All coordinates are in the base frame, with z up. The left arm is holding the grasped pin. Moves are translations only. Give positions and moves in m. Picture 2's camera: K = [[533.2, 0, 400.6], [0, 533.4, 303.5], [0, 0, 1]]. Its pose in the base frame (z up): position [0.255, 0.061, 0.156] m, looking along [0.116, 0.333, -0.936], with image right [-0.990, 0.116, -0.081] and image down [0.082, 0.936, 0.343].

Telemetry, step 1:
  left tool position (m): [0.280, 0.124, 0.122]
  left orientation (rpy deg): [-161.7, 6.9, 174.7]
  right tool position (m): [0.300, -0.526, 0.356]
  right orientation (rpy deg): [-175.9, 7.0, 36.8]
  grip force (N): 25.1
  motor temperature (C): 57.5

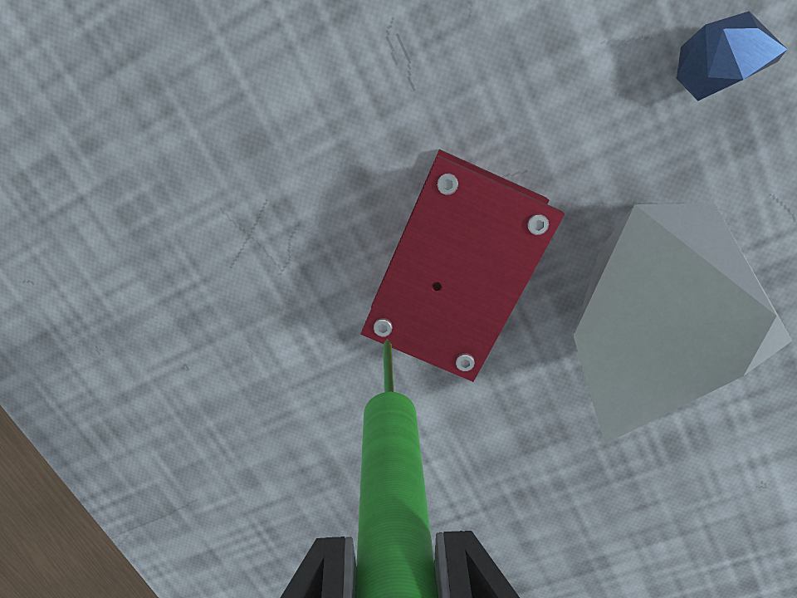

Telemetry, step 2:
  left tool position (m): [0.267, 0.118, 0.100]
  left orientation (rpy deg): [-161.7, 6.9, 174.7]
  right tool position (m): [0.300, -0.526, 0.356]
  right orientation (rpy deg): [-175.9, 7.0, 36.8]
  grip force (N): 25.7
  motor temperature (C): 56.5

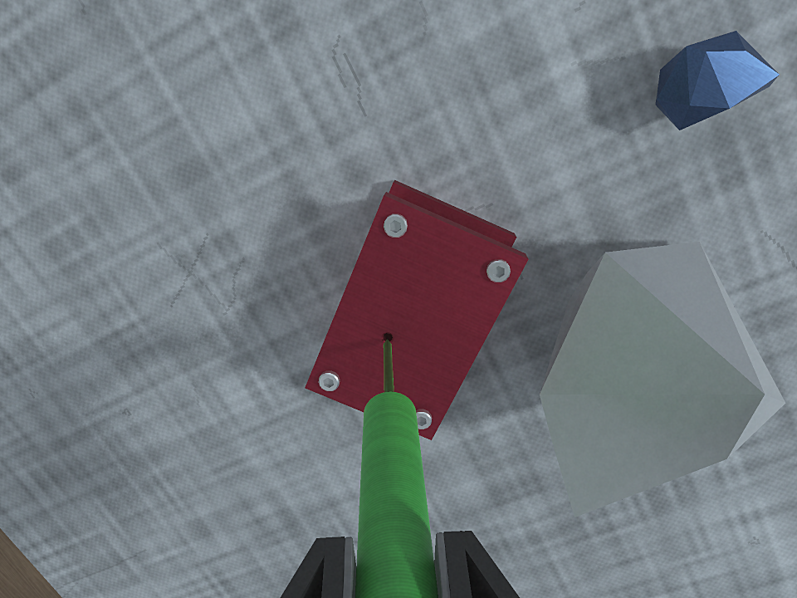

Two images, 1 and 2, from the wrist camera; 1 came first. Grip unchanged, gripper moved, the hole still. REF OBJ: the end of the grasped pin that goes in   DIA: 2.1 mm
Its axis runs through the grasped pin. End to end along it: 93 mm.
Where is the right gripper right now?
[0.300, -0.526, 0.356]
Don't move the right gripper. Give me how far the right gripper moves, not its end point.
[0.000, 0.000, 0.000]
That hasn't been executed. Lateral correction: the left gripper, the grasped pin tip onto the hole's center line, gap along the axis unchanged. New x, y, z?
[0.267, 0.118, 0.100]
